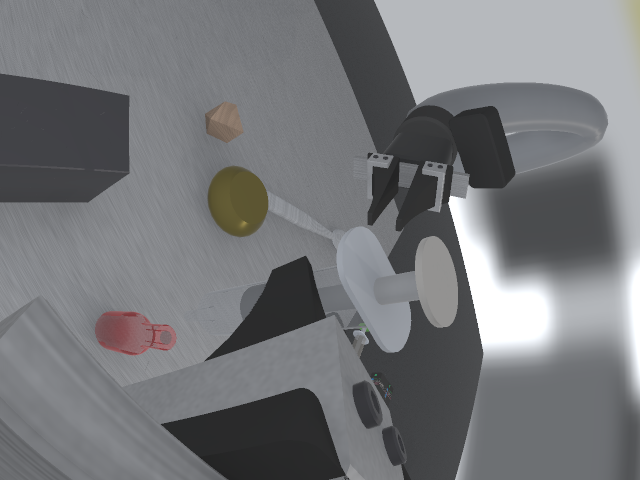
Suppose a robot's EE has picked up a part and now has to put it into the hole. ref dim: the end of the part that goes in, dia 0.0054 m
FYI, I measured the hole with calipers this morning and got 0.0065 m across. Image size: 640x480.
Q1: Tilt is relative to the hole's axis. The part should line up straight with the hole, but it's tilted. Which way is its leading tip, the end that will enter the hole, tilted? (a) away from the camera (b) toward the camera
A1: a
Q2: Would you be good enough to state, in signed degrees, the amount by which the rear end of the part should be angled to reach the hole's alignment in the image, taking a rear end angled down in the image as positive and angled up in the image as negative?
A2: +3°
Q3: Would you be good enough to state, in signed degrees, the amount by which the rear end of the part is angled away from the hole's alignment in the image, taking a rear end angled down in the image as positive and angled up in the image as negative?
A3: -3°
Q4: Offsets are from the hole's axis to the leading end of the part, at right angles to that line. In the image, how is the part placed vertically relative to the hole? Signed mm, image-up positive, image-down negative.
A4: +10 mm
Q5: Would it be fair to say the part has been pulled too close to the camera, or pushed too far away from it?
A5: pulled
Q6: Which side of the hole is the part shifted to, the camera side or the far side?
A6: The camera side, 5 mm.
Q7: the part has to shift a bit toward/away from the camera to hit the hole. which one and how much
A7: away, 5 mm
